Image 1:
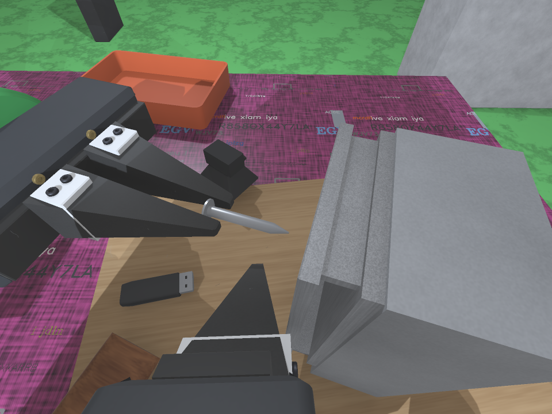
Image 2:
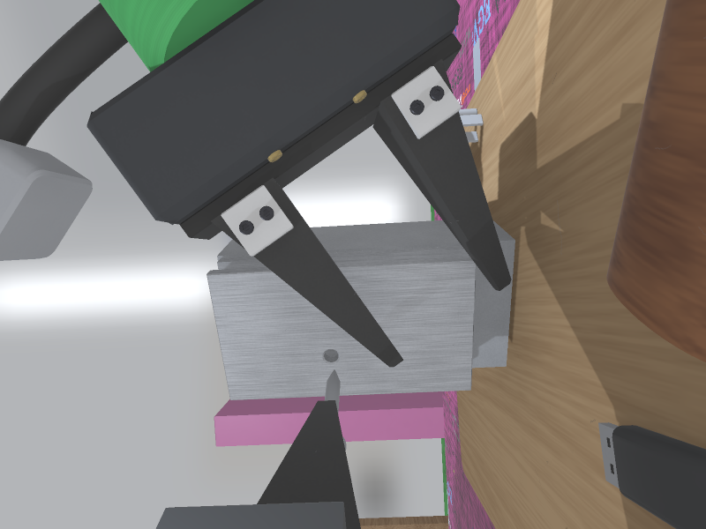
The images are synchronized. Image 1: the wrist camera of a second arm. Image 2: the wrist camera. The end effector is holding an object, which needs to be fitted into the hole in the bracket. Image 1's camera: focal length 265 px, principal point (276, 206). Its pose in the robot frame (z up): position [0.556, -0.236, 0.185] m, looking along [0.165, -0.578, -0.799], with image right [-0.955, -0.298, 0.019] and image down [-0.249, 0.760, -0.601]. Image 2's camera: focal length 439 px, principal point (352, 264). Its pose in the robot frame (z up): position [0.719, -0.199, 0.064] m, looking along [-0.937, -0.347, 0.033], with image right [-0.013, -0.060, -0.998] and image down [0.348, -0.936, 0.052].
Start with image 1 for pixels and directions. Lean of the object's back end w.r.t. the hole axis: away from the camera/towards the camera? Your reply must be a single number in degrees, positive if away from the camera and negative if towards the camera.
0
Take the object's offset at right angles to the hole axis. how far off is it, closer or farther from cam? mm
farther, 2 mm
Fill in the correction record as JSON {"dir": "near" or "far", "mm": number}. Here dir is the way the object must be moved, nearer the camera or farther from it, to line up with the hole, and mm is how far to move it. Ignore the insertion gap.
{"dir": "near", "mm": 2}
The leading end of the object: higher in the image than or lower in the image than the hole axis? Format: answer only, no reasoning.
Lower
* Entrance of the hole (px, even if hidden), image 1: (311, 236)
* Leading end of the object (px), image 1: (288, 232)
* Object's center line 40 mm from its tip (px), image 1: (210, 210)
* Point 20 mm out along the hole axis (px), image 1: (268, 225)
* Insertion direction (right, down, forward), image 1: [0.95, 0.25, -0.16]
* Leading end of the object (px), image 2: (334, 370)
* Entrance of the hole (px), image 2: (331, 356)
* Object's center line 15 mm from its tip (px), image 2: (332, 393)
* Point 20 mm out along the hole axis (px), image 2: (328, 385)
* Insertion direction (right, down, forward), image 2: [0.01, -0.35, 0.94]
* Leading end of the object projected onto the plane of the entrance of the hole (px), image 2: (335, 356)
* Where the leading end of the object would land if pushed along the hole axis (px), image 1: (310, 238)
